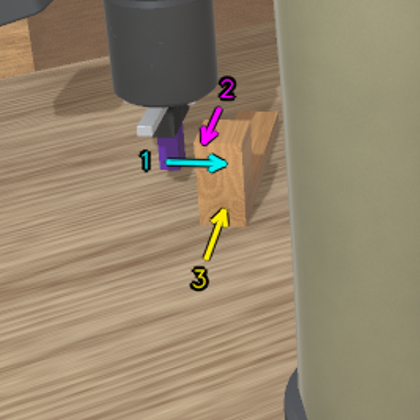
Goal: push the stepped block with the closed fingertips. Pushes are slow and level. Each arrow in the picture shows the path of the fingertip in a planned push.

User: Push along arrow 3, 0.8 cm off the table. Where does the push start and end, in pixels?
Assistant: From (206, 258) to (223, 211)

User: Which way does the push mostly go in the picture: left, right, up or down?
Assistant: up

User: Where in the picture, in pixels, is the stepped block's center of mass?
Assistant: (234, 164)

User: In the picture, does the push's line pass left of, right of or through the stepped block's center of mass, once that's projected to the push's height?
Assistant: Through it

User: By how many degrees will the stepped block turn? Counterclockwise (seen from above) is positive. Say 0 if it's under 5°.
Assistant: 0
